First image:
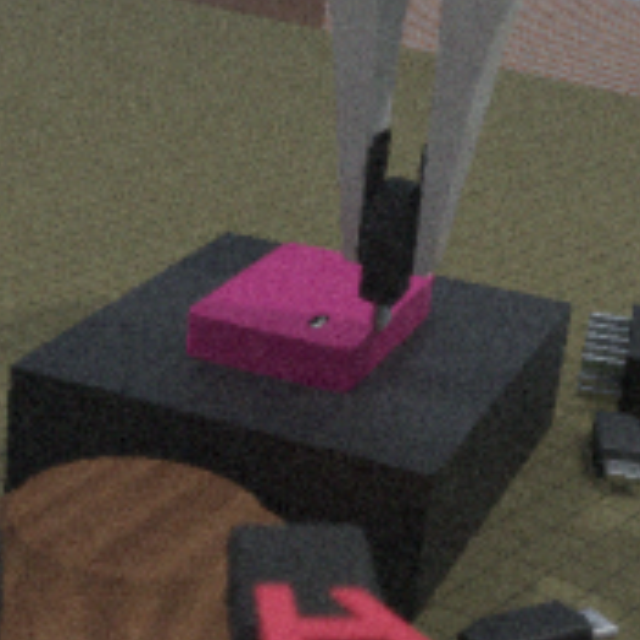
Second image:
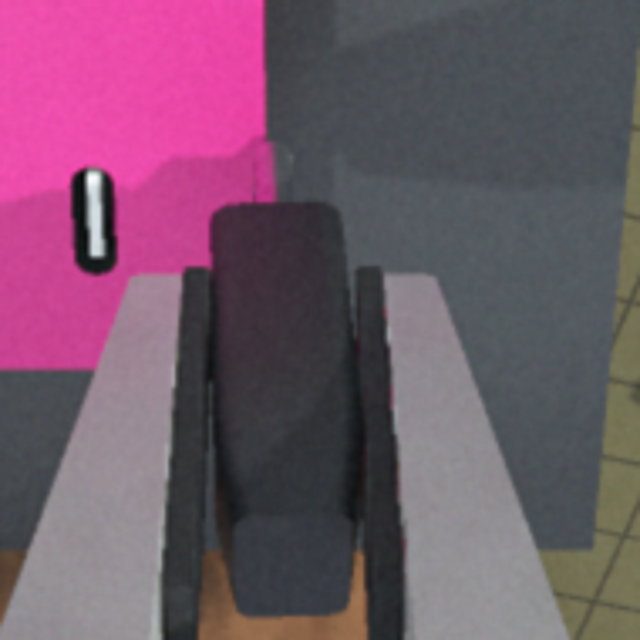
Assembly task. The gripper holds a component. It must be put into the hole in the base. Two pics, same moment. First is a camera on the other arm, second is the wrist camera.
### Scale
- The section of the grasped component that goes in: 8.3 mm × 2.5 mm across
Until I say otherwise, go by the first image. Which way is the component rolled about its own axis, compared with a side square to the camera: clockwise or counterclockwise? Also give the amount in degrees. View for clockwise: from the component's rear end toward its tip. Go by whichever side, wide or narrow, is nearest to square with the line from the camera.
Can't tell exactly from this view: probably between 53.0° clockwise and 12.0° clockwise. I'd look again from closer, or from another side.
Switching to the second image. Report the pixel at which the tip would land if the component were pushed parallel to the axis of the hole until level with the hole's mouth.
[271, 183]
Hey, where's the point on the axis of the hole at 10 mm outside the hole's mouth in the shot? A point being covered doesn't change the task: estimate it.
[80, 316]
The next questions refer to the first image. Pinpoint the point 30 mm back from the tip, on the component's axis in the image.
[398, 186]
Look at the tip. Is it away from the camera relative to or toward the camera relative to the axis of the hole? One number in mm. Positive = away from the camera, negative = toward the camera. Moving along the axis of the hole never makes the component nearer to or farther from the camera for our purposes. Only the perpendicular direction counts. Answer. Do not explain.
-0.6
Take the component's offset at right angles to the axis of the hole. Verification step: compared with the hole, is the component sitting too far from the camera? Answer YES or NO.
NO
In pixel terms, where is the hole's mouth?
[318, 320]
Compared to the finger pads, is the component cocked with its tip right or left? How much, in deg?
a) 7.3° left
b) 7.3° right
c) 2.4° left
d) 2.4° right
c
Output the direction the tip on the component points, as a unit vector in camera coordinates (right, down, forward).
[-0.04, 0.87, 0.49]
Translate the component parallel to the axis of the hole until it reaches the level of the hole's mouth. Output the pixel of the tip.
[378, 328]
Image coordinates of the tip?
[379, 325]
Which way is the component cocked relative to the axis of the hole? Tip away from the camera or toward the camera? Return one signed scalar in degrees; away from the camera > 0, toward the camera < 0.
6.7
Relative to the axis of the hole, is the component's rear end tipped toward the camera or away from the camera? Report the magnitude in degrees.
Toward, 6.7°
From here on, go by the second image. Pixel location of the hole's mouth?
[94, 221]
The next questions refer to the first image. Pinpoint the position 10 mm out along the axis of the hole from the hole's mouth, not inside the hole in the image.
[324, 273]
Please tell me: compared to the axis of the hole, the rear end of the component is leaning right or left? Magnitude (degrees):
Right, 0.4°
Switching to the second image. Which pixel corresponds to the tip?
[271, 188]
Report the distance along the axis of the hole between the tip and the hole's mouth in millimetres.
0.6 mm
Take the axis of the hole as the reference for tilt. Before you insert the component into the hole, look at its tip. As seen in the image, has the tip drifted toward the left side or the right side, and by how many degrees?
The left side, 2.9 degrees
